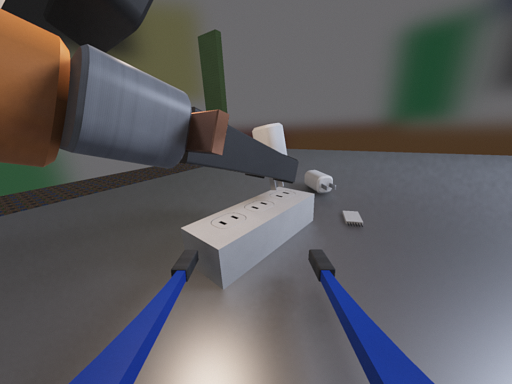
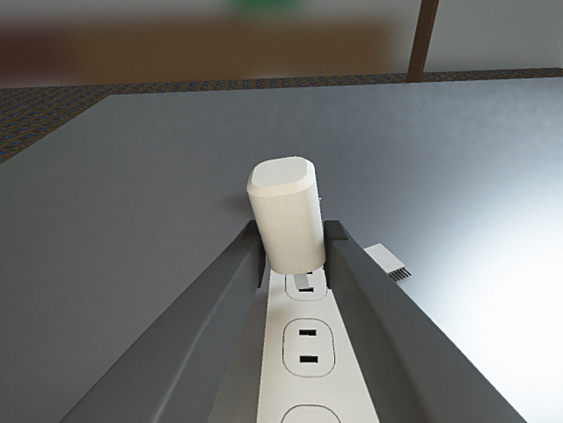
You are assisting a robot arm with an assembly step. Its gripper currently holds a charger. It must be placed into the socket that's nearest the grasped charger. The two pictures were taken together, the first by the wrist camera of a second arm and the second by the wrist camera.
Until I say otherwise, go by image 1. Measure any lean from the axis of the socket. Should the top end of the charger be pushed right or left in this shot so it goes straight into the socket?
Right.

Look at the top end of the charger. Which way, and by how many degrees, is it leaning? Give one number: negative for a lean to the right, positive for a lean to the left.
+9°

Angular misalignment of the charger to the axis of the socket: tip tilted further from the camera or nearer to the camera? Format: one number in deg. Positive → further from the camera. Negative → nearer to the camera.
-3

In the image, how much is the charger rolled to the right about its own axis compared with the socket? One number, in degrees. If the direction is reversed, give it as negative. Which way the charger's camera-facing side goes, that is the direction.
0

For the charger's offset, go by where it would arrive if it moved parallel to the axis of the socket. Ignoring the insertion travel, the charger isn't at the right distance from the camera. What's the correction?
Move it farther from the camera.

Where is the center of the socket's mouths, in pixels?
[282, 194]

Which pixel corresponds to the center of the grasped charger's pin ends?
[277, 188]

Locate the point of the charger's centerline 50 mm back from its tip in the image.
[269, 140]

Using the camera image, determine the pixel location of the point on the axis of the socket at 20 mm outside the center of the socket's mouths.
[282, 176]

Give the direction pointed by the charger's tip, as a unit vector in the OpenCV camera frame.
[0.20, 0.95, 0.25]

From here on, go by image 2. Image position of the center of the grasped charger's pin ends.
[302, 278]

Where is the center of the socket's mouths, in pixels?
[305, 280]

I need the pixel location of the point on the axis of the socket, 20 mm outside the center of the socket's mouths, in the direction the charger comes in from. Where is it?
[306, 253]

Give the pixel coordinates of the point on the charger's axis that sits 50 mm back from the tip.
[285, 199]

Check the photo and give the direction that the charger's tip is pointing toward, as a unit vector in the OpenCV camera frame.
[0.18, 0.79, 0.59]

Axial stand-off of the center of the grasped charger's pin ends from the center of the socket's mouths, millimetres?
8.0 mm

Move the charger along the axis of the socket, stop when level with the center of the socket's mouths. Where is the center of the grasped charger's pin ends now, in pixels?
[302, 288]

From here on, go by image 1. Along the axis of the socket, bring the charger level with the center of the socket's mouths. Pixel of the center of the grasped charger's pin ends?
[277, 195]

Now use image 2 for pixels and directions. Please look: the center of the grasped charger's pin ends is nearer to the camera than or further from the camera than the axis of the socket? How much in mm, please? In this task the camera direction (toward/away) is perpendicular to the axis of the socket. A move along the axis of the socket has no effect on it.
Nearer, 6.0 mm

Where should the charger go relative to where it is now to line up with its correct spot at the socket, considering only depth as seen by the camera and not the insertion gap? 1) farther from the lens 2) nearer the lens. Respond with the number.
1
